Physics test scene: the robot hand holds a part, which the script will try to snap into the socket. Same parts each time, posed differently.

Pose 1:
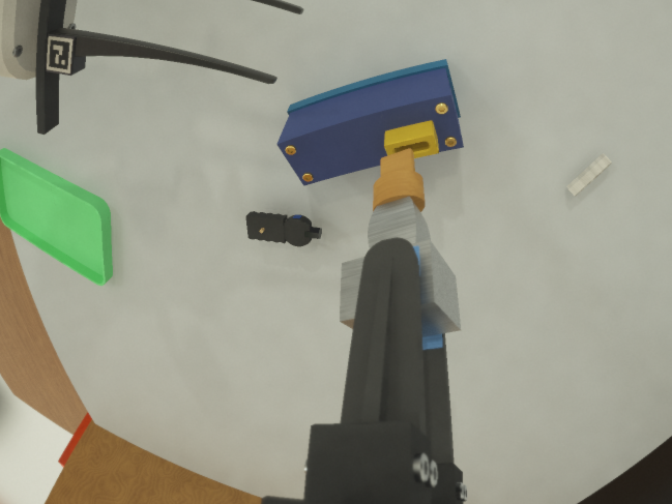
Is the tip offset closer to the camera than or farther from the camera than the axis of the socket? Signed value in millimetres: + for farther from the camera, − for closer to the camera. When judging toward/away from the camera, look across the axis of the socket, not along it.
-4.3
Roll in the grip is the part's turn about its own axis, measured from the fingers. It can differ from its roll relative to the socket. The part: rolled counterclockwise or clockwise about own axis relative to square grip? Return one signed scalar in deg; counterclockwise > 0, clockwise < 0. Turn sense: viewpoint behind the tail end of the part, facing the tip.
7.5
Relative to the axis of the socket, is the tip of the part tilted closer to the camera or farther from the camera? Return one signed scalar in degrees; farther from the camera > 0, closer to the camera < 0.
-7.1
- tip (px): [396, 155]

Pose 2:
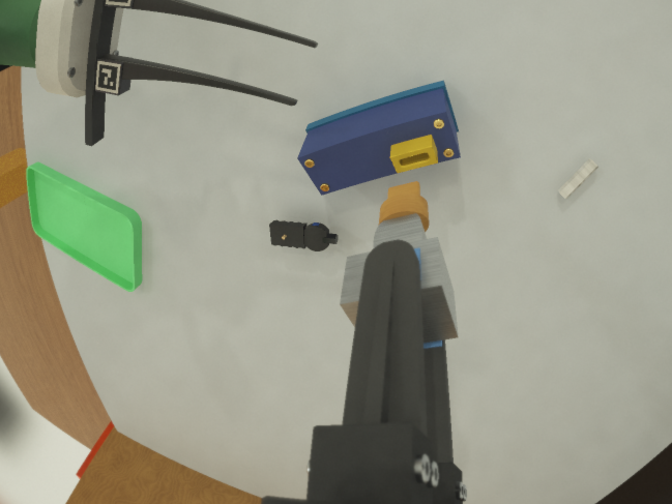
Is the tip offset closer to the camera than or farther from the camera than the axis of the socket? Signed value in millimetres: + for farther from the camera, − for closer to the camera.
-4.9
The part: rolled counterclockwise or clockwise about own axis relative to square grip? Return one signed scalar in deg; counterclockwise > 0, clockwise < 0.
-0.1
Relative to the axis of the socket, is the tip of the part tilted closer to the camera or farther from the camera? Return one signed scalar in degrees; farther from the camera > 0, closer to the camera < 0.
5.7
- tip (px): [404, 186]

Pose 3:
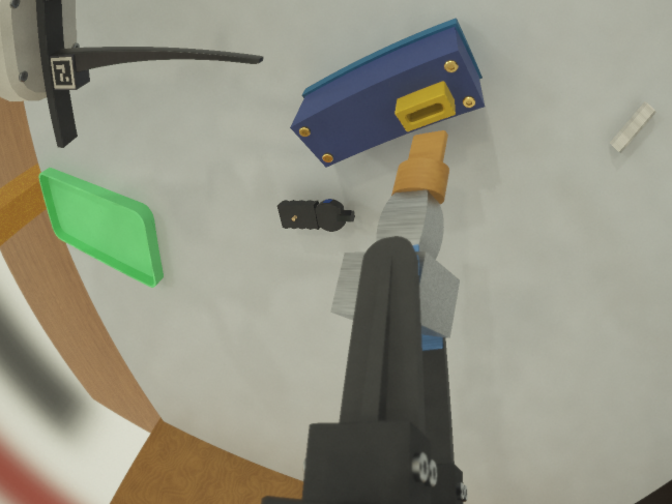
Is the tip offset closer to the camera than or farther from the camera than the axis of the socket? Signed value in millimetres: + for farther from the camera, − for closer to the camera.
2.0
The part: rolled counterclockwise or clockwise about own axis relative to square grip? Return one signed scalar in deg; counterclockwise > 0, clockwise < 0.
8.3
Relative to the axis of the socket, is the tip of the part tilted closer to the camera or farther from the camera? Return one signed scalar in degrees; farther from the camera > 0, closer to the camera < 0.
-17.7
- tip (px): [430, 134]

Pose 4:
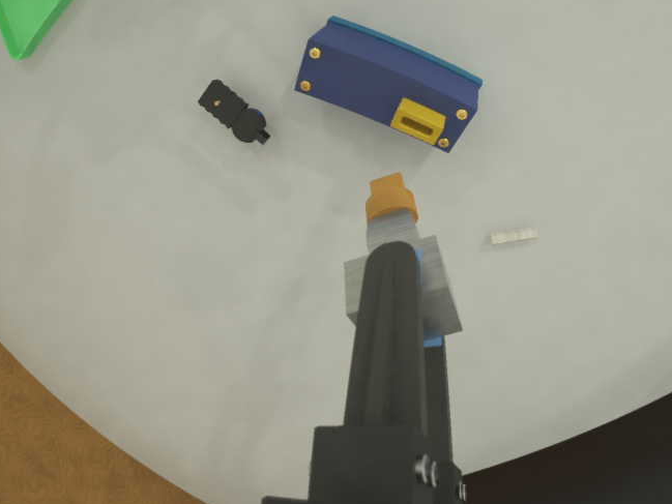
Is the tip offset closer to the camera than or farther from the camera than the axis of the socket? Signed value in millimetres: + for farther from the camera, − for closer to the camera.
15.5
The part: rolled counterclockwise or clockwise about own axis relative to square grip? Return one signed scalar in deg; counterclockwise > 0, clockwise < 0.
0.0
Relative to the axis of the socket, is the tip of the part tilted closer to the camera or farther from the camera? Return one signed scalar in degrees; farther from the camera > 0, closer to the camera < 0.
6.8
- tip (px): [385, 178]

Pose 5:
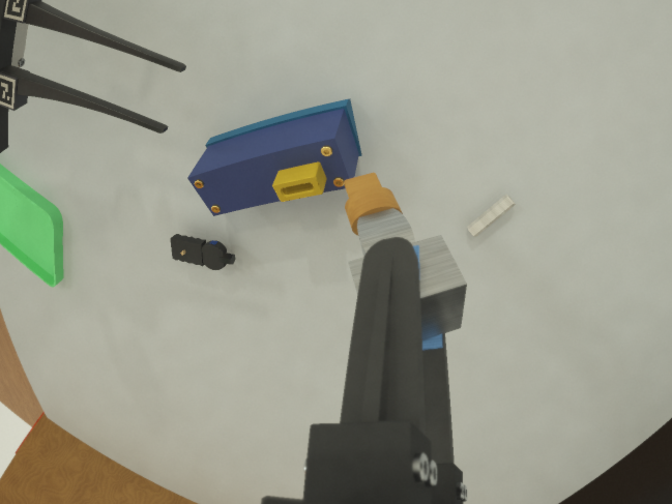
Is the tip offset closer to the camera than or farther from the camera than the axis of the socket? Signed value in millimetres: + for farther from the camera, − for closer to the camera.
-20.0
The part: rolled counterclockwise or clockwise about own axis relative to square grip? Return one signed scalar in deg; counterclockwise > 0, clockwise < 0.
-11.9
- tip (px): [359, 178]

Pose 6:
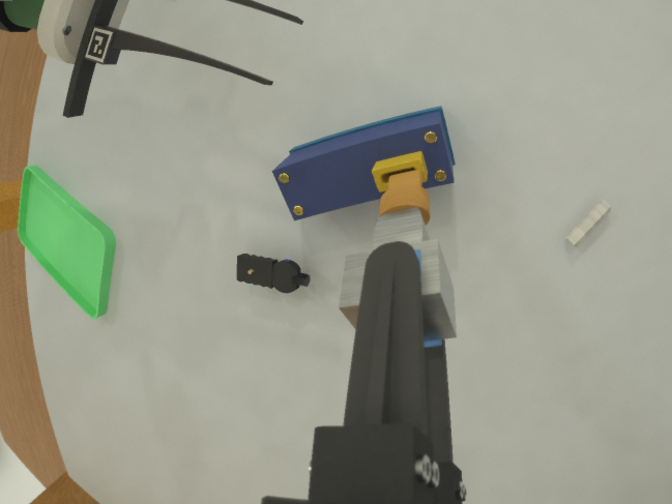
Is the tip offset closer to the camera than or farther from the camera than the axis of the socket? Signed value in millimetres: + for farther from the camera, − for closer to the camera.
-1.5
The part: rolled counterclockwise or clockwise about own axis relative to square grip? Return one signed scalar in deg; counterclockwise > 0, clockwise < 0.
0.0
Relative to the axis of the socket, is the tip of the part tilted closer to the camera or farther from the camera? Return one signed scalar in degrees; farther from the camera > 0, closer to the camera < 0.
-15.3
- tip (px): [405, 175]

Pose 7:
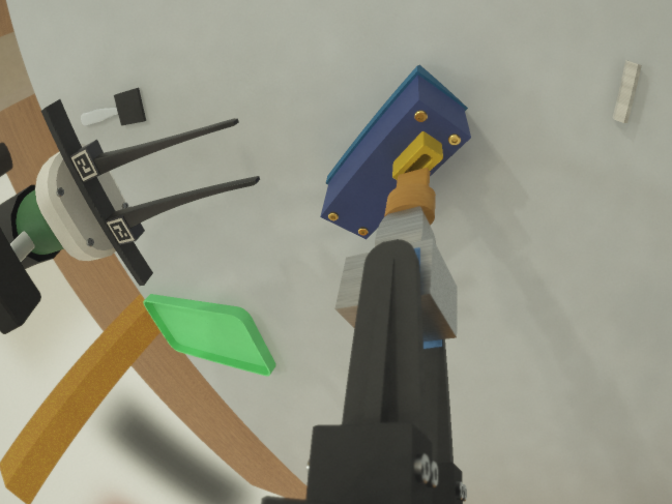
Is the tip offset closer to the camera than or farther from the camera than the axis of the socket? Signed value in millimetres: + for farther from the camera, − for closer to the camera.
1.7
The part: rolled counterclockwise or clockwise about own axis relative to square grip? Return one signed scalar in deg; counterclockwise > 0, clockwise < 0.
6.1
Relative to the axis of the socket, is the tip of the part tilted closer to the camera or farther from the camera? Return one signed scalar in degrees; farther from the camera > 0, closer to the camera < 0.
-1.4
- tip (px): [413, 173]

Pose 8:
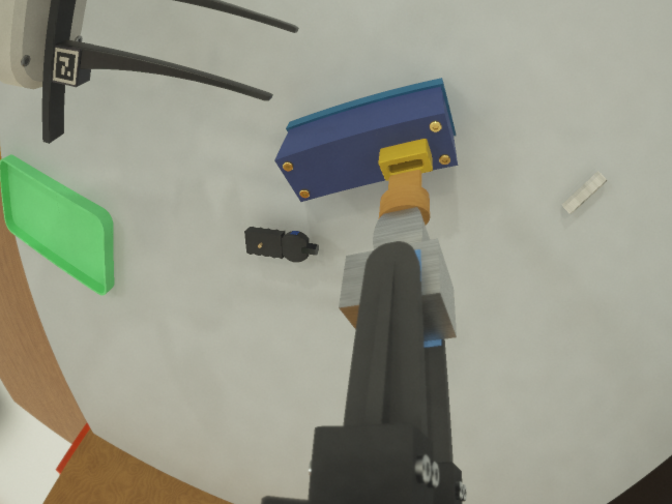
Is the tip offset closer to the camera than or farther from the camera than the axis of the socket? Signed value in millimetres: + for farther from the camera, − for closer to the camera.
0.0
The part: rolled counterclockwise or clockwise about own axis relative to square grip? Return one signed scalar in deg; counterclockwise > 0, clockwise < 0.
0.0
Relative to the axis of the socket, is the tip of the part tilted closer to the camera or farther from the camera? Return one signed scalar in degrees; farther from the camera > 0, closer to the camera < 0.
0.0
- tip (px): [405, 175]
